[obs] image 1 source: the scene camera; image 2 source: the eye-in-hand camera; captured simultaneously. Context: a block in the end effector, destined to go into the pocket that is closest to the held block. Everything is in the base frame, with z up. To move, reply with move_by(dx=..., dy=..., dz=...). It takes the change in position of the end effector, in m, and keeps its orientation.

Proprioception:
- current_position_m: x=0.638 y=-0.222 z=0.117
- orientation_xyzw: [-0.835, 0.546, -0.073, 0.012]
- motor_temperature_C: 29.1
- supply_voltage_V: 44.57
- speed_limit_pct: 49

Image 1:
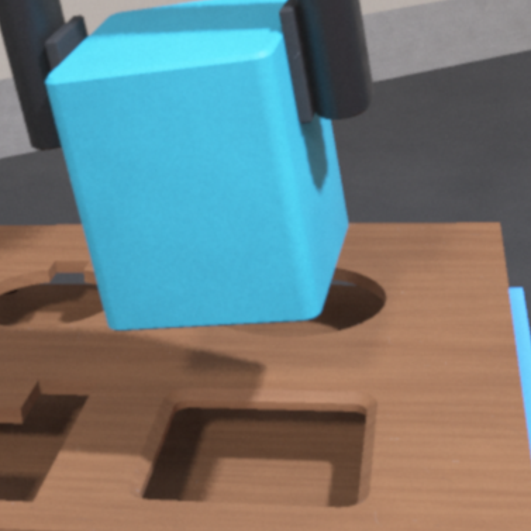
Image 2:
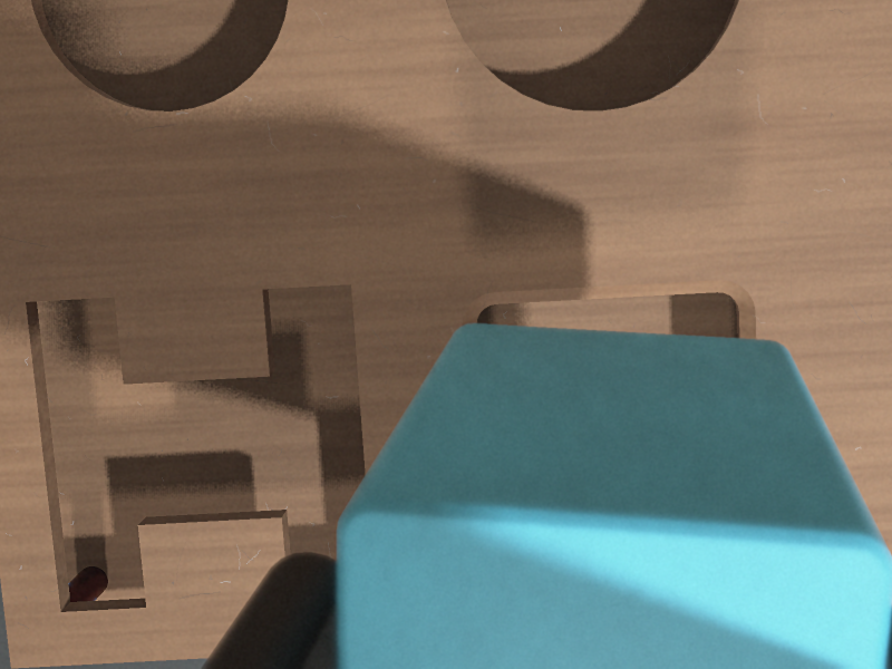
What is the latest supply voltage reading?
44.57 V
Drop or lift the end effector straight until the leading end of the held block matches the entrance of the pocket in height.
move_by(dx=0.000, dy=0.000, dz=-0.032)
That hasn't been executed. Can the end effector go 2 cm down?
move_by(dx=0.000, dy=0.000, dz=-0.020)
